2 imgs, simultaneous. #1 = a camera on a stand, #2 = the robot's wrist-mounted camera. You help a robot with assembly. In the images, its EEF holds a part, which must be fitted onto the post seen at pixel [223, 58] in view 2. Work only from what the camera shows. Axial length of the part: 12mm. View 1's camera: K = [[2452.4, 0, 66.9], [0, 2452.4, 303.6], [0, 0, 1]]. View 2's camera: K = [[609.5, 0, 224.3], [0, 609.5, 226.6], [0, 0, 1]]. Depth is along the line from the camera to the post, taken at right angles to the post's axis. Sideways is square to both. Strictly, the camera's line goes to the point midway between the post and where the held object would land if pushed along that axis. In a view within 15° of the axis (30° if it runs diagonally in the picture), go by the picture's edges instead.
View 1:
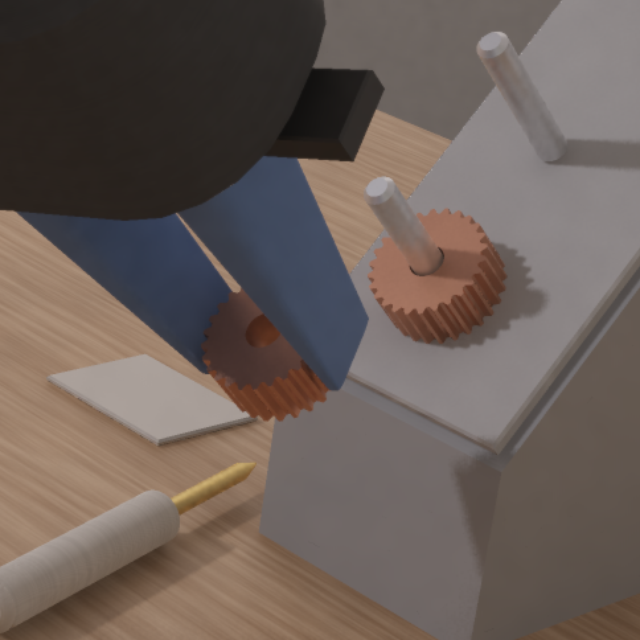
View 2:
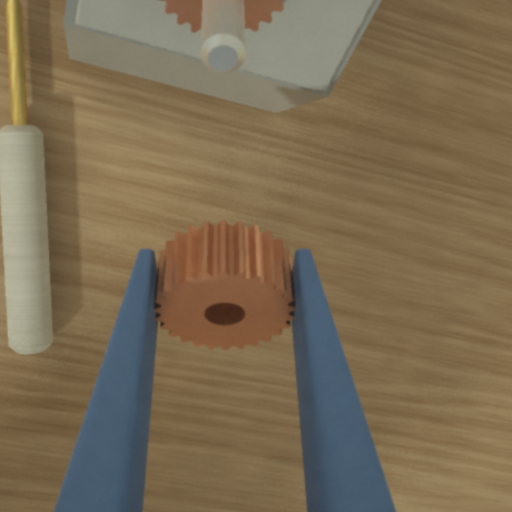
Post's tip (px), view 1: [376, 187]
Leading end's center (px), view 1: [289, 362]
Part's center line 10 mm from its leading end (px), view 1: [268, 335]
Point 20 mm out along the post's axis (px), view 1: [337, 129]
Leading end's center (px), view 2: [224, 264]
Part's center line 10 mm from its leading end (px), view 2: [224, 306]
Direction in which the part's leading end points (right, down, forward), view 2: [0.00, -0.75, 0.66]
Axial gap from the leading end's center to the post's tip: 4.7 mm
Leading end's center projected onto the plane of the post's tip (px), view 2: [224, 246]
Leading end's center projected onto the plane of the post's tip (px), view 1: [299, 374]
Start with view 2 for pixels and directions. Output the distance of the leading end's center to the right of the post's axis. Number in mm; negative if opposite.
0.3
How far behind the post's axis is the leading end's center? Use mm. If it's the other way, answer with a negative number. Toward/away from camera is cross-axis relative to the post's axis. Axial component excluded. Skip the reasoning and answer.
45.0
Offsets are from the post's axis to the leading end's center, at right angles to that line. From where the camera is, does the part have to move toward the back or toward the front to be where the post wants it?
front
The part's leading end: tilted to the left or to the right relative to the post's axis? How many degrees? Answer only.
0°
